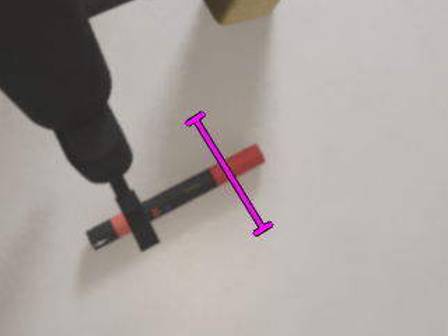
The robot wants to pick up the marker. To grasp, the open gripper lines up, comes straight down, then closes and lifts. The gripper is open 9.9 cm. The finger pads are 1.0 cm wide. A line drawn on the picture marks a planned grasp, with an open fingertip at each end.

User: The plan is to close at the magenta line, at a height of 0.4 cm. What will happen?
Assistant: It's held firmly, and lifts cleanly.
